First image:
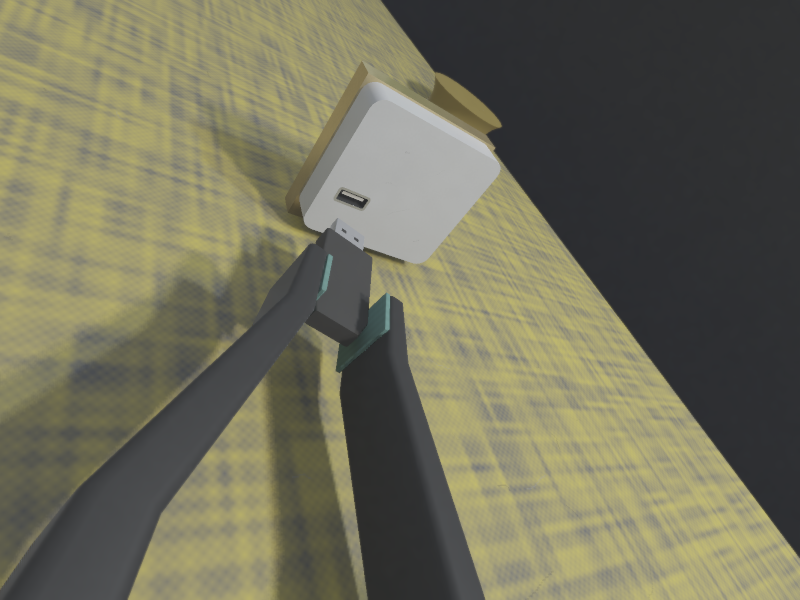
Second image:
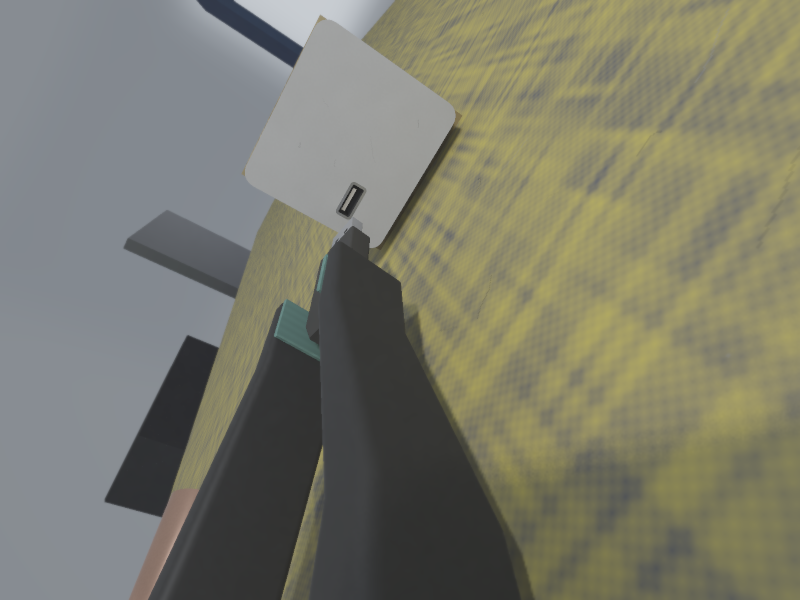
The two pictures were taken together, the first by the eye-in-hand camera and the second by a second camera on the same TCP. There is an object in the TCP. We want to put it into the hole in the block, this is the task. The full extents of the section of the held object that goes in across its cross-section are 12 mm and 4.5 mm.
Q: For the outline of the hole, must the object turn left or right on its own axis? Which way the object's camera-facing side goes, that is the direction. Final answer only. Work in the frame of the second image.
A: Left
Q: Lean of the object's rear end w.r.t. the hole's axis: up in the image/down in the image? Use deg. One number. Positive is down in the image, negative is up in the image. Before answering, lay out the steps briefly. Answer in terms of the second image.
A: Tip at (347, 231)
10 mm back along its center line: (345, 246)
If it were straight, that would be at (350, 238)
The difference has a component of 7.6 px down in the image
At about 2.86 px/mm, that's 7.6 / 2.86 = 2.7 mm
Its rear end leans asin(2.7 / 10) = 16° that way, so its tip points up in the image
=> 16
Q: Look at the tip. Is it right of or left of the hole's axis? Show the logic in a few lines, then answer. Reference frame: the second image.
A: Tip at (347, 231), hole at (351, 201)
Gap along the axis ≈ 22.2 mm
Pushed straight in, it lands at (343, 216)
Its miss has a component of 8.0 px left
Scale that way ≈ 2.54 px/mm
Offset = 8.0 / 2.54 = 3.1 mm
=> Left
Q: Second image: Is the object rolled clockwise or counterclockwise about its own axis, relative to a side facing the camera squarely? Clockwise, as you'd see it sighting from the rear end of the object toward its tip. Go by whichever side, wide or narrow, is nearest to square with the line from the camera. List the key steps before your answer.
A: Across its tip, its midline runs from (342, 227) to (353, 234)
Square to the camera, that would run from (341, 230) to (354, 232)
So it's rolled about 29° clockwise
=> Clockwise
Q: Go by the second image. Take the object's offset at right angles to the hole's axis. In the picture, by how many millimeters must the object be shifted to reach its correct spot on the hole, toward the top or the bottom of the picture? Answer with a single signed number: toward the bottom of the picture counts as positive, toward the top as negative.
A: -6.1 mm
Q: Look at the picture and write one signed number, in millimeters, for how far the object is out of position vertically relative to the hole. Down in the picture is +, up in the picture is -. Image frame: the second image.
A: +6.1 mm
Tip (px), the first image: (347, 231)
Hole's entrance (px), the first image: (352, 199)
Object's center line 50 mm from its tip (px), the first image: (332, 324)
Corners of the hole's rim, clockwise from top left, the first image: (341, 188), (368, 199), (362, 209), (335, 198)
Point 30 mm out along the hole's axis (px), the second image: (358, 219)
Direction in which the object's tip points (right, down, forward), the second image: [0.00, -0.63, 0.77]
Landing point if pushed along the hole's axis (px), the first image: (336, 194)
